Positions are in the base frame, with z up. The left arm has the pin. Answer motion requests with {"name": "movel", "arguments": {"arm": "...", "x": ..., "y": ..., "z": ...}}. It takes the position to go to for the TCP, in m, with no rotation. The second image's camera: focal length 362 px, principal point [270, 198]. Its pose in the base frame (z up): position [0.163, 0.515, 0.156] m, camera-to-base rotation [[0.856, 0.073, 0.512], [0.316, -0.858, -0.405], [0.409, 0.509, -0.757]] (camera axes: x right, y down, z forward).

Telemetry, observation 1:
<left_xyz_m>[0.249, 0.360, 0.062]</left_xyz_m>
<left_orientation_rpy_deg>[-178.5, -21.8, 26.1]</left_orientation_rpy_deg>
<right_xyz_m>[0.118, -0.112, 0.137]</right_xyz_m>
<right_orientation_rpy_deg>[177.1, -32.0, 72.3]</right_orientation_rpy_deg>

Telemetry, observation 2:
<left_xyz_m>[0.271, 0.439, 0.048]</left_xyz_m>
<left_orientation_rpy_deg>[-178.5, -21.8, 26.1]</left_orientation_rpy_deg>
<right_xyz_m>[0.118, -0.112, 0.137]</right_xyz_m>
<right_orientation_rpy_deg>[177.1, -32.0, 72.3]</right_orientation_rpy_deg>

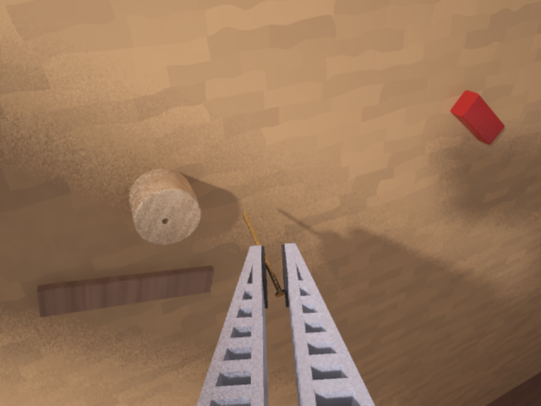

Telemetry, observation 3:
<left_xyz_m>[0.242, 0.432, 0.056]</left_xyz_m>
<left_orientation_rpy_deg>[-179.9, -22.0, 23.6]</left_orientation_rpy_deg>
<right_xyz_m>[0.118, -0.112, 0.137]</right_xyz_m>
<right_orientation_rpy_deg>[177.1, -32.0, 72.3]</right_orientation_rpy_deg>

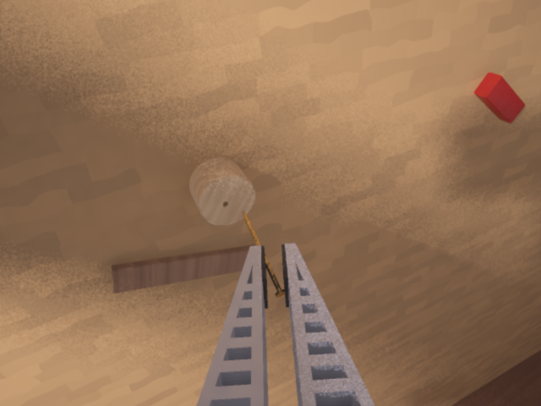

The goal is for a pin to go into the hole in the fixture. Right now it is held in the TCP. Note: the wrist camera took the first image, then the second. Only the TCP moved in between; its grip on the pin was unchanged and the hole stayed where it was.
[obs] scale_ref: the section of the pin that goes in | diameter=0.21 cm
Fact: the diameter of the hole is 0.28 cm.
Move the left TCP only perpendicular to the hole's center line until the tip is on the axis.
{"name": "movel", "arguments": {"arm": "left", "x": 0.237, "y": 0.430, "z": 0.056}}
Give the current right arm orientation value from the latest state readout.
[177.1, -32.0, 72.3]
